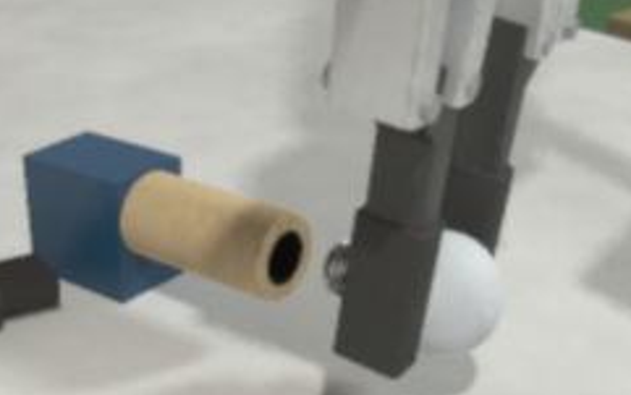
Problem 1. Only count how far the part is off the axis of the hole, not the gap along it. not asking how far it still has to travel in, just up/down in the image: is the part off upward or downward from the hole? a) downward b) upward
b

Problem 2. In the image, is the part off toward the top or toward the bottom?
Top

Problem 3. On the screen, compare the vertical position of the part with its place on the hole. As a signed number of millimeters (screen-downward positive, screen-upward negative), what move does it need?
+2.1 mm

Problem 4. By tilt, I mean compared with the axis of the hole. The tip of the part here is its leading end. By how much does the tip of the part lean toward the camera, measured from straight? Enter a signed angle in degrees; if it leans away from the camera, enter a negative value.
-12°

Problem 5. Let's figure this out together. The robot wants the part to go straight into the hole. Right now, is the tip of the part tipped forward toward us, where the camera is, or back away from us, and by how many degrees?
Back away from us, 12 degrees.

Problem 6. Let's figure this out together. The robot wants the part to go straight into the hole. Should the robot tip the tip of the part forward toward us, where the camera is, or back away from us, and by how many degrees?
Forward toward us, 12 degrees.

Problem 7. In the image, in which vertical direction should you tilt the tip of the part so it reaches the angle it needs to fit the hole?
Up
